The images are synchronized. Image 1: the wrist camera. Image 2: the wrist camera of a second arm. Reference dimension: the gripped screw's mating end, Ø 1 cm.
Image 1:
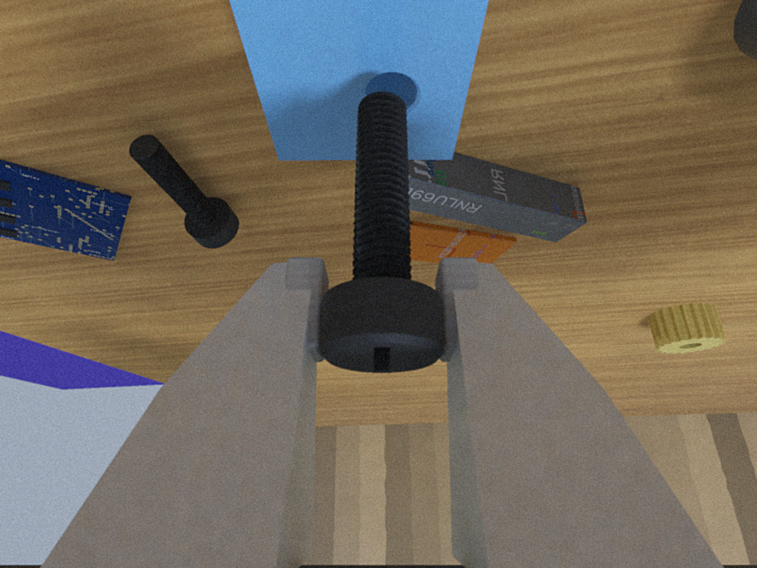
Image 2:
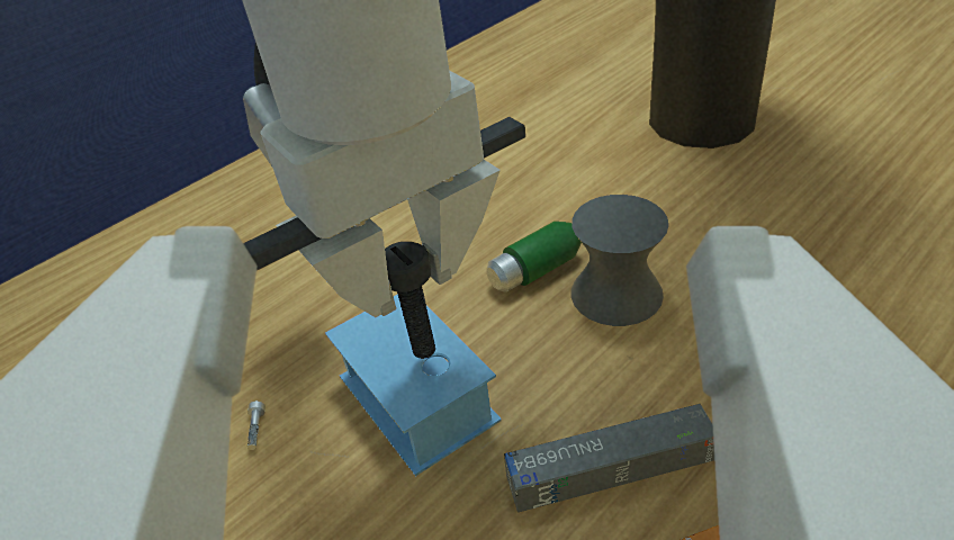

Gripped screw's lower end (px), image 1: [381, 109]
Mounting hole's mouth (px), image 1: [391, 96]
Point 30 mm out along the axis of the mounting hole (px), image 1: [394, 217]
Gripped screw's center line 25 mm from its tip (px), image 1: [381, 215]
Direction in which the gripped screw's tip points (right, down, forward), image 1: [0.00, -0.91, 0.42]
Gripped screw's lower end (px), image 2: [424, 350]
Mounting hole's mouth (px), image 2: [435, 364]
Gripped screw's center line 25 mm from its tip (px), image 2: [413, 306]
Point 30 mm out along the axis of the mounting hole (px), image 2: [425, 313]
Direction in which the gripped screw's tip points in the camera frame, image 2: [0.12, 0.75, 0.65]
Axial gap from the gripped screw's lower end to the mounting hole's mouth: 0.007 m
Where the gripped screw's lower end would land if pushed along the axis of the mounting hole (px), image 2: [426, 361]
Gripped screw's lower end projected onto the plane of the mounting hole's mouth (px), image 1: [381, 83]

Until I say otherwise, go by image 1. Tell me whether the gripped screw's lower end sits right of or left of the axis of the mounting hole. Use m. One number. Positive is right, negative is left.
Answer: -0.002

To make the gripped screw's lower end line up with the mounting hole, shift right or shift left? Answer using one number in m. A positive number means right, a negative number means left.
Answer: 0.002

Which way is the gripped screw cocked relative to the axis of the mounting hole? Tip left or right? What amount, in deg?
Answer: 1° right

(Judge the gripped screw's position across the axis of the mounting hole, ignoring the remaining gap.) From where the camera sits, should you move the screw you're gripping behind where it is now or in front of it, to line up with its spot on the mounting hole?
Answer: Behind

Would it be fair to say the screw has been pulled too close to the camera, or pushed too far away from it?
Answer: pulled

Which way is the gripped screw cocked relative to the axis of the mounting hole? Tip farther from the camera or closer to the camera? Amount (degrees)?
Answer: 1° farther

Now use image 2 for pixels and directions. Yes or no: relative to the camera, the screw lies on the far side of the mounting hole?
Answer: Yes

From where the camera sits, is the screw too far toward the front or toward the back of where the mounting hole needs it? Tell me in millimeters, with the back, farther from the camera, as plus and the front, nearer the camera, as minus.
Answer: +2 mm
